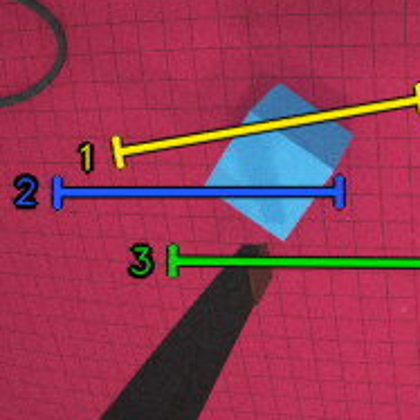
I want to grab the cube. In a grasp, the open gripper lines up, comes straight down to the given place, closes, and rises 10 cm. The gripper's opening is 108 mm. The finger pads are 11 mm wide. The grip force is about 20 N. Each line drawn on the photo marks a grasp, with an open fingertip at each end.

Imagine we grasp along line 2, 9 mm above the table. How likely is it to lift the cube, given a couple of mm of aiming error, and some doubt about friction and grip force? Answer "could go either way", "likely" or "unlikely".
unlikely
